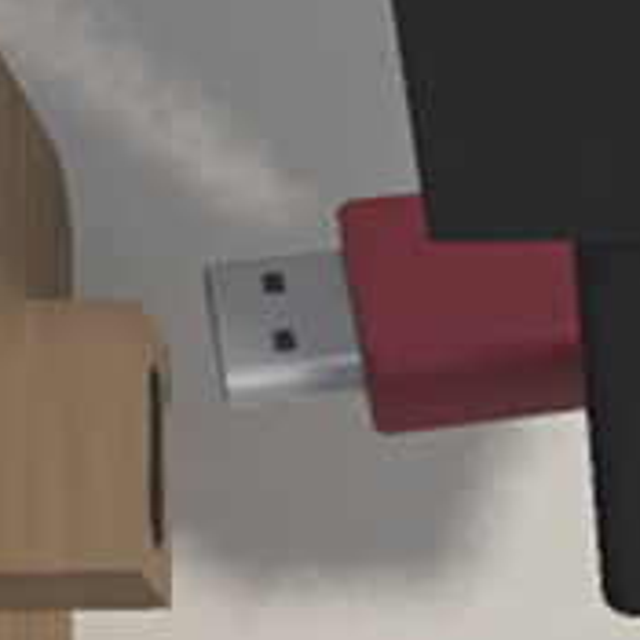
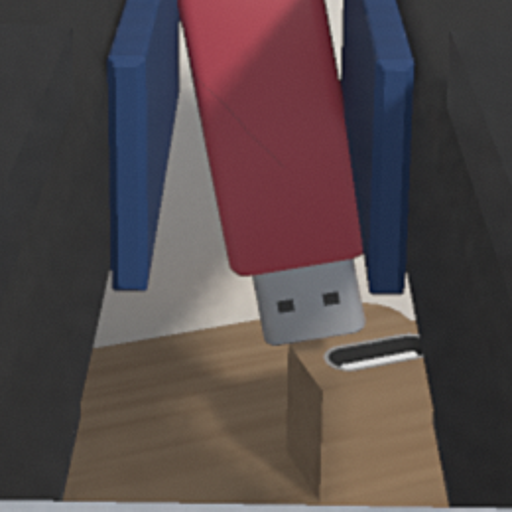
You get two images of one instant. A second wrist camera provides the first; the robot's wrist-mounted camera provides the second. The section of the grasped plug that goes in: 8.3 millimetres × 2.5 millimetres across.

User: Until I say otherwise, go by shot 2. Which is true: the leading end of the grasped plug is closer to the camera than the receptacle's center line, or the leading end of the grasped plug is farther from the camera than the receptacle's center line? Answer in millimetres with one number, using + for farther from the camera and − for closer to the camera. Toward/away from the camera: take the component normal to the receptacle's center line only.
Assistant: -2.7
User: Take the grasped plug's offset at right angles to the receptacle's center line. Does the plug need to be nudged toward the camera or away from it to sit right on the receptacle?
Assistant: Away from it
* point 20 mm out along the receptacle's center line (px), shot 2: [387, 124]
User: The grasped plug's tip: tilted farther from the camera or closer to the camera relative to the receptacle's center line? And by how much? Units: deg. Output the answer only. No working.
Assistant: closer, 3°
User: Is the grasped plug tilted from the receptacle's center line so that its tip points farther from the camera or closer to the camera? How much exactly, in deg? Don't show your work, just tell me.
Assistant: closer, 3°
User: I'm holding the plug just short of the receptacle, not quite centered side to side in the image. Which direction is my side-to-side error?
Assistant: Leftward.
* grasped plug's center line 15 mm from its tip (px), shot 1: [514, 300]
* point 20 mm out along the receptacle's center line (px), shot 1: [562, 450]
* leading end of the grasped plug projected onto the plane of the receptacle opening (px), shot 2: [314, 366]
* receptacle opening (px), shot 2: [379, 352]
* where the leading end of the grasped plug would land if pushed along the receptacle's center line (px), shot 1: [154, 338]
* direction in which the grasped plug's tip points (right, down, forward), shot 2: [0.18, 0.97, 0.17]
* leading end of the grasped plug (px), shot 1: [213, 337]
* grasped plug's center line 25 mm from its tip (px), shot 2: [259, 36]
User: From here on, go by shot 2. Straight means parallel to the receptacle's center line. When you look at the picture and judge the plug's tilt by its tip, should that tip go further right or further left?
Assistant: The tip should go further left.
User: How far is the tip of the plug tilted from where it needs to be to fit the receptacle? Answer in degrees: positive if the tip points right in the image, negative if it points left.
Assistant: +11°
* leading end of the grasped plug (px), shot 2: [315, 333]
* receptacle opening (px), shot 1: [155, 457]
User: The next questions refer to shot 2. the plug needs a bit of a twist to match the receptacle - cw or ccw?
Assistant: ccw
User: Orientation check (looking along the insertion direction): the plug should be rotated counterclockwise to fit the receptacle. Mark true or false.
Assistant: True
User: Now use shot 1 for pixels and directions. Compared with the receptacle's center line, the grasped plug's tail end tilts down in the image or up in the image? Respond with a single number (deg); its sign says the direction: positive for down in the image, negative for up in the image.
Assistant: -6
